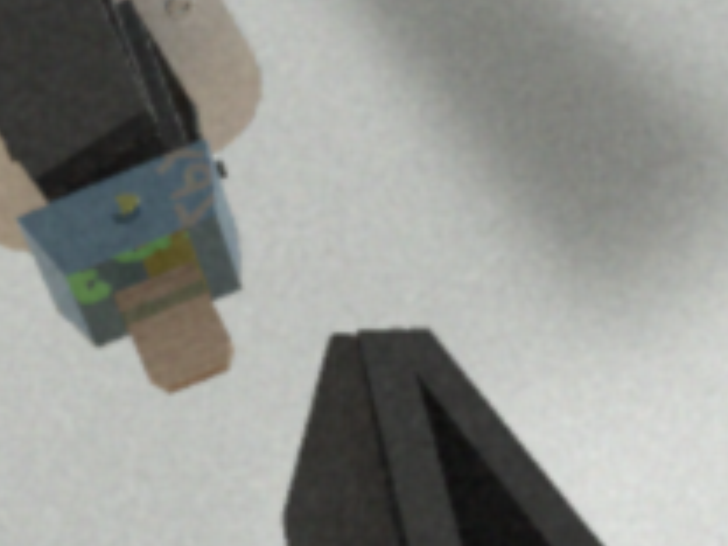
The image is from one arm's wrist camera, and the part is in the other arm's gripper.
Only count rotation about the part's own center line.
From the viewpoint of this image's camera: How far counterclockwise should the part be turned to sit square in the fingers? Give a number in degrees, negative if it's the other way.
10
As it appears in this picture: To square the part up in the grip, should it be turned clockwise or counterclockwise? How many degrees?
10 degrees counterclockwise
